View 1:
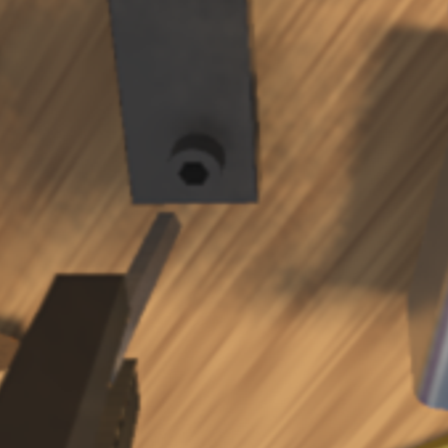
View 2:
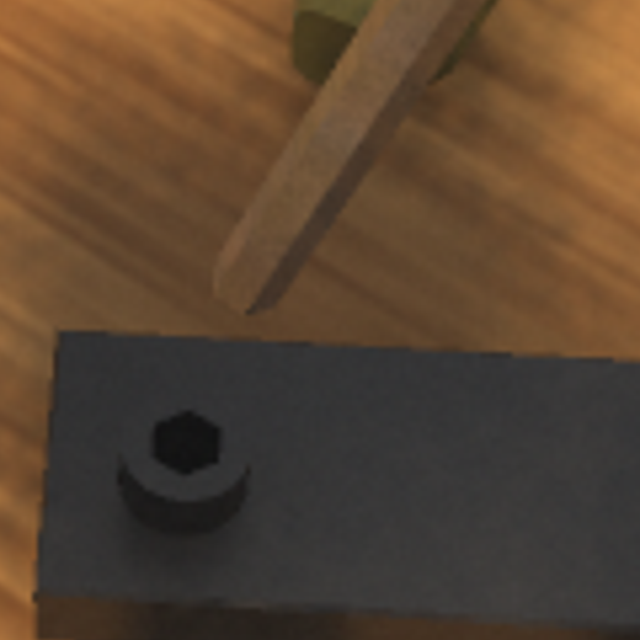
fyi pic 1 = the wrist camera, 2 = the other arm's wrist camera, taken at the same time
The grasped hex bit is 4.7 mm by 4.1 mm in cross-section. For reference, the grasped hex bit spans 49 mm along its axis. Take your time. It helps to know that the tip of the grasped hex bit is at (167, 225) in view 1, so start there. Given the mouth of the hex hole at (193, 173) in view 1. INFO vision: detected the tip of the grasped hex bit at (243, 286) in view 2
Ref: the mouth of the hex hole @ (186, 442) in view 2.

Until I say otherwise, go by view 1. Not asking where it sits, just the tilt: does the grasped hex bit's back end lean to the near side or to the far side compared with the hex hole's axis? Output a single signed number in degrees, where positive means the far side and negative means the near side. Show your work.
If it were straight, the grasped hex bit would be seen about 38° from end-on
It's seen about 23° from end-on
Its back end leans 38 - 23 = 15° to the near side, so its leading end points to the far side
=> -15
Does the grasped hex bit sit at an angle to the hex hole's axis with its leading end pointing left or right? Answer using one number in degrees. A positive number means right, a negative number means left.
4
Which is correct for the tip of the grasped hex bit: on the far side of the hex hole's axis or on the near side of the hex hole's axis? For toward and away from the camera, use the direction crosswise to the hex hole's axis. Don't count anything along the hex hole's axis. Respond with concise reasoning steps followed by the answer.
View 1: leading end at (167, 225), hex hole at (193, 173)
View 2: leading end at (243, 286), hex hole at (186, 442)
Let g be the gap along the axis, d the offset away from view 1's camera, and s the offset to the right in view 1
s ≈ -1.9 mm
In view 1 it looks 8.0 mm out along the axis: 0.57 g + 0.82 d + 0.01 s = 8.0
In view 2 it looks 2.7 mm across the axis (right is positive): -0.96 d - 0.26 s = 2.7
Solving: g = 17.4 mm, d = -2.3 mm
=> Near side
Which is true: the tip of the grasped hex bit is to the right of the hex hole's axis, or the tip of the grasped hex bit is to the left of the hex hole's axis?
Left
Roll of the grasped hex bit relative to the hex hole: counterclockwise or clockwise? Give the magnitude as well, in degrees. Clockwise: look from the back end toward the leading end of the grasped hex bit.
0°
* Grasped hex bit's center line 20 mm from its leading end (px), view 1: (138, 282)
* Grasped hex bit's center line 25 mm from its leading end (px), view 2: (407, 35)
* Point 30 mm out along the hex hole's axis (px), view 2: (210, 175)
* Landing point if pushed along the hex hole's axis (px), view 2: (226, 430)
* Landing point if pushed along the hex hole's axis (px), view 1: (185, 159)
